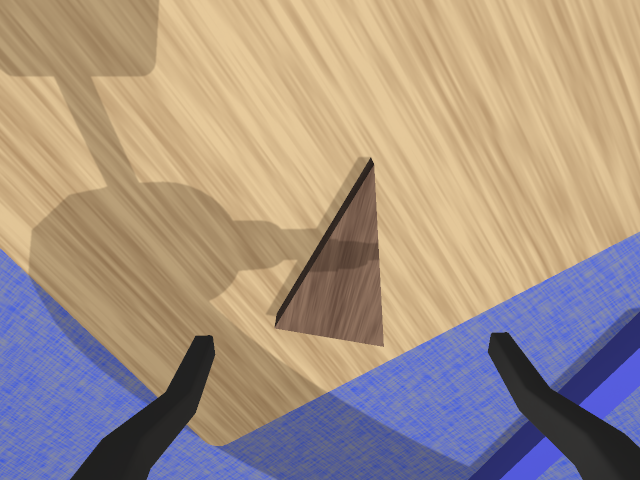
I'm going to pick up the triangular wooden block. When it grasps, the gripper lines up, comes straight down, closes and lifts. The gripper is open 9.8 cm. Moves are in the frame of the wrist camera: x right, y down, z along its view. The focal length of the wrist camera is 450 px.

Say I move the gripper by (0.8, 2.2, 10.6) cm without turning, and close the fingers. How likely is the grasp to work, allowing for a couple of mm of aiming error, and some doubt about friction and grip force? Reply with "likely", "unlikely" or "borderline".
borderline

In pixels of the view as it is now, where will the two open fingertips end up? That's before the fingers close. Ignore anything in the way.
(269, 341) and (434, 339)

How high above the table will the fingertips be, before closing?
0.9 cm

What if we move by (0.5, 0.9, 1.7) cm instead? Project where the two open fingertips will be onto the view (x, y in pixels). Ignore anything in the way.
(236, 357) and (485, 354)

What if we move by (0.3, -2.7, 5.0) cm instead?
(244, 262) and (454, 260)

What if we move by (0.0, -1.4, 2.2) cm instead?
(227, 298) and (468, 295)

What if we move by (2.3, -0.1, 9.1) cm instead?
(294, 305) and (469, 303)
